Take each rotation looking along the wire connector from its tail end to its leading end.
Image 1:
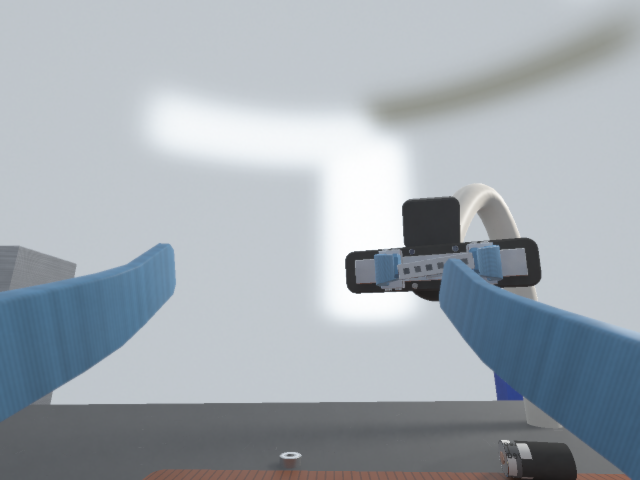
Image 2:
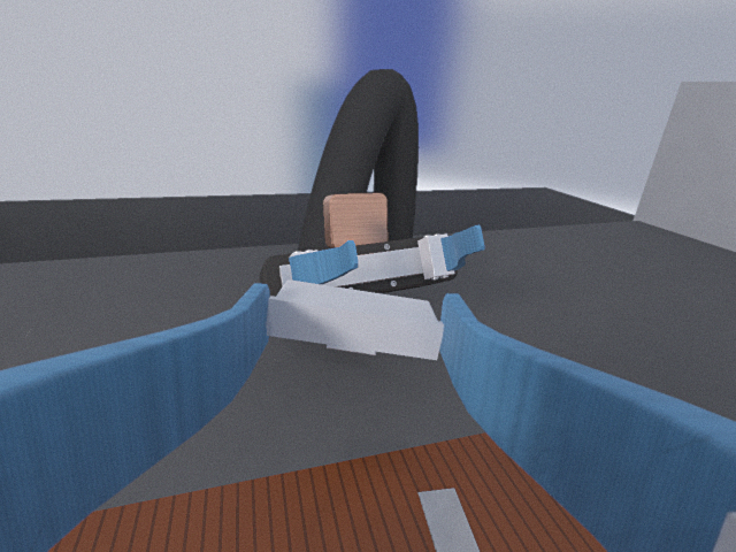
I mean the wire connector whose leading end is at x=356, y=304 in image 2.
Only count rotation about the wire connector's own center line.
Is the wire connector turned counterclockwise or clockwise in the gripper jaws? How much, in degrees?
6° clockwise
